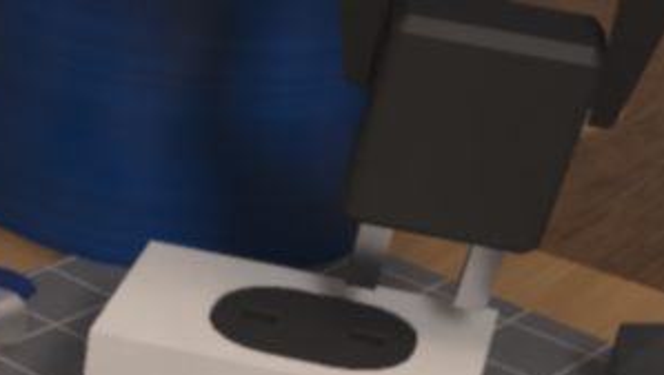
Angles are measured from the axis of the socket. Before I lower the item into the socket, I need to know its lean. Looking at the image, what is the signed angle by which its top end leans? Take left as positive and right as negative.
-3.9°
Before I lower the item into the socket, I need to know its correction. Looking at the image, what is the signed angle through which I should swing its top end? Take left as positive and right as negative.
3.9°
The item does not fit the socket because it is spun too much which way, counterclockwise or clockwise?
counterclockwise
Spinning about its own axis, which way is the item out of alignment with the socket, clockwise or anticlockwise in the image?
It's out anticlockwise.
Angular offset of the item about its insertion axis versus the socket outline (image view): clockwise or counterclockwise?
counterclockwise
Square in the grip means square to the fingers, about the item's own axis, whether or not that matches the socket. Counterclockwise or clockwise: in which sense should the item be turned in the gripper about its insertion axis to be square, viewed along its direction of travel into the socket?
Clockwise
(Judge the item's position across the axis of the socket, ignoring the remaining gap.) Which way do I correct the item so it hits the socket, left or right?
left
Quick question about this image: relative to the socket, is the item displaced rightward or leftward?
It's displaced rightward.
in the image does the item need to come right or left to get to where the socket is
left
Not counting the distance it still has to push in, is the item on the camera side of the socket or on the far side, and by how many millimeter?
On the far side, 8.4 mm.
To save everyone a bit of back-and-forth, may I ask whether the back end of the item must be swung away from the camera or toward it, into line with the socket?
Away
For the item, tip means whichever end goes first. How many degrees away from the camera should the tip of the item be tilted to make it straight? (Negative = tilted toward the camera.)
-9.1°
